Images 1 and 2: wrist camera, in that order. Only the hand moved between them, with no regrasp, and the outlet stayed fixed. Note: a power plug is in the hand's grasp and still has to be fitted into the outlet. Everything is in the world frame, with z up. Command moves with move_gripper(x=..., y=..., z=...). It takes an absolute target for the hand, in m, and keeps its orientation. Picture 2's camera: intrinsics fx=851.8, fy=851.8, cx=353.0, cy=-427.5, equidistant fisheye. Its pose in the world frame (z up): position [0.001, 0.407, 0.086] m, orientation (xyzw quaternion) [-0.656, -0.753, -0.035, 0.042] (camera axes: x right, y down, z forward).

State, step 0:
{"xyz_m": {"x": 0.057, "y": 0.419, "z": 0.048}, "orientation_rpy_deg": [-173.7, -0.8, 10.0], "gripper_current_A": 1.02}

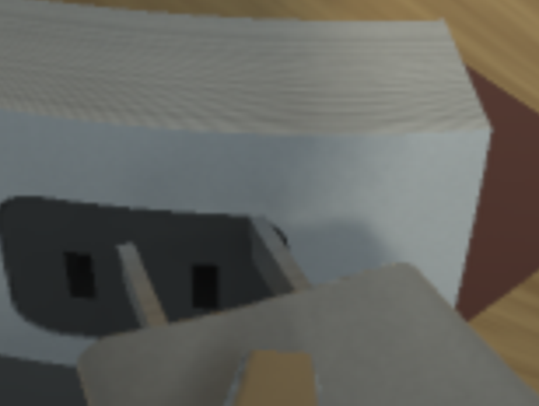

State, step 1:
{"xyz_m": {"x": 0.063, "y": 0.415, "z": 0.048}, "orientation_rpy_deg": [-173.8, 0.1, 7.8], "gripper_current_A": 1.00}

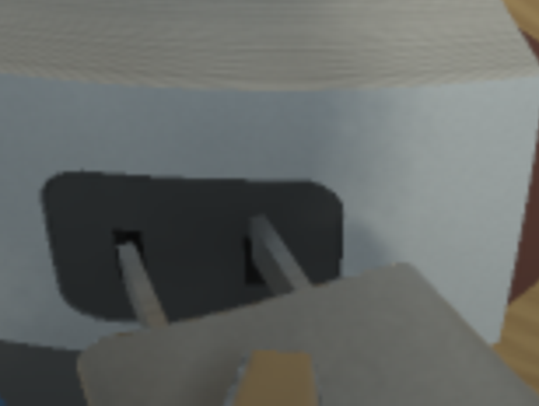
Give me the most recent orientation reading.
[-173.8, 0.1, 7.8]
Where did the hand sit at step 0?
{"x": 0.057, "y": 0.419, "z": 0.048}
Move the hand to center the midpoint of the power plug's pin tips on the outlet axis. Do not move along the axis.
move_gripper(x=0.067, y=0.415, z=0.048)
